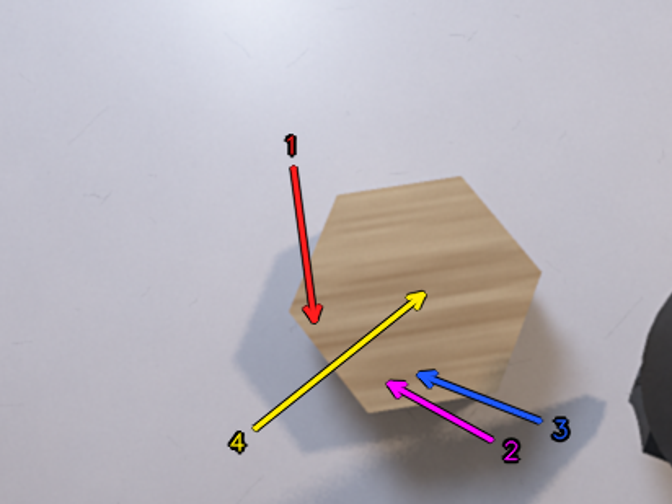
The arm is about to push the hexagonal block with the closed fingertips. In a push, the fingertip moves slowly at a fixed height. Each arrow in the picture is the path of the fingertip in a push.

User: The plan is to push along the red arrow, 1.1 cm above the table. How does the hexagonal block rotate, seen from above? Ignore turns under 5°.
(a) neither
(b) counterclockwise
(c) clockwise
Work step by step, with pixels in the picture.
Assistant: The push goes from [293, 168] to [314, 320].
In the picture, it goes mostly down.
The center of mass is at [417, 298].
The push's line passes left of the center of mass.
Pushing down, left of the center of mass, turns it counterclockwise.
Answer: b
